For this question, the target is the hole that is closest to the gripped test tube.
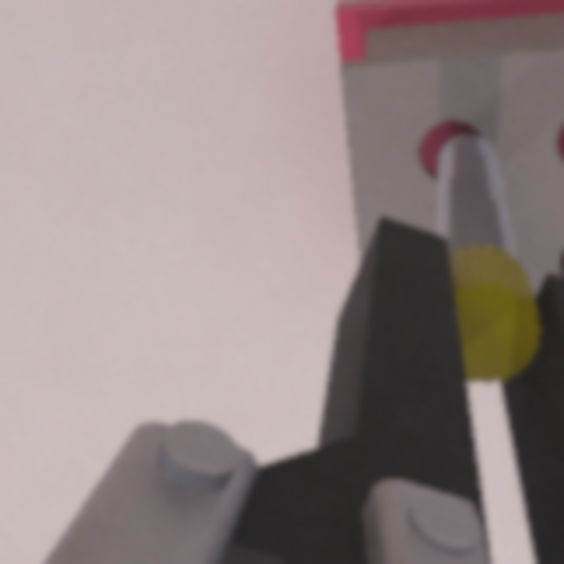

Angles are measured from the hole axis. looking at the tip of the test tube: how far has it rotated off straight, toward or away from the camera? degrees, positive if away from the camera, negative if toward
+5.9°

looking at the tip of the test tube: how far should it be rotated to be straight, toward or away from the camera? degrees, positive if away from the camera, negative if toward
-5.9°

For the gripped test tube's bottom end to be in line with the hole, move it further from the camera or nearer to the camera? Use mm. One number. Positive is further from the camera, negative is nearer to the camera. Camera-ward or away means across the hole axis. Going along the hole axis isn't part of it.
-1.3

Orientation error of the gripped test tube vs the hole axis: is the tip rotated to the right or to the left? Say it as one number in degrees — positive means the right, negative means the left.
2.2

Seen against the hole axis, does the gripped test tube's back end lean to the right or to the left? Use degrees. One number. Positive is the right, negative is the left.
-2.2

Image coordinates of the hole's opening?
[452, 152]

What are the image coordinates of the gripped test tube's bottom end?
[468, 161]

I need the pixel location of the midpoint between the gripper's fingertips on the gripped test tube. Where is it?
[473, 308]

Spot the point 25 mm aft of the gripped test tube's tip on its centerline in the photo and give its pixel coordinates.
[473, 220]

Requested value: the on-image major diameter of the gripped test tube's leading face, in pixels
54

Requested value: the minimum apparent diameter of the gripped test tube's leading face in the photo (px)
51

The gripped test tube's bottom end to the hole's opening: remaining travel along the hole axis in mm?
1.5 mm

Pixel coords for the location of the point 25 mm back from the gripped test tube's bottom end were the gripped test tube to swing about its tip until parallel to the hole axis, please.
[484, 237]

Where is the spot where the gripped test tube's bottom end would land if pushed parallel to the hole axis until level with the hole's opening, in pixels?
[467, 157]

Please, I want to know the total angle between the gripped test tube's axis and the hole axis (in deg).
6.3
